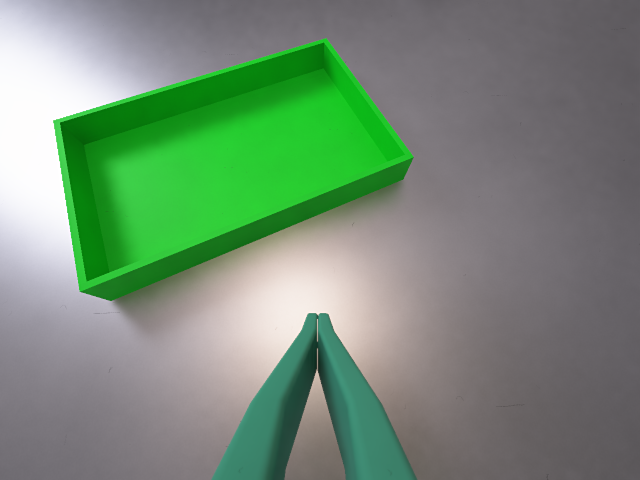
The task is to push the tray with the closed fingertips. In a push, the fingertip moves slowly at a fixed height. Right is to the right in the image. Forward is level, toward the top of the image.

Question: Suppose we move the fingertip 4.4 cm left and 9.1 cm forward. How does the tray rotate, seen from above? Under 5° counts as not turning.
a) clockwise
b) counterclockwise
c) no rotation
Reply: c

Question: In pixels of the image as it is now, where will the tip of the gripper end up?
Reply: (250, 185)

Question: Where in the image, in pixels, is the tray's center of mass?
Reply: (236, 156)
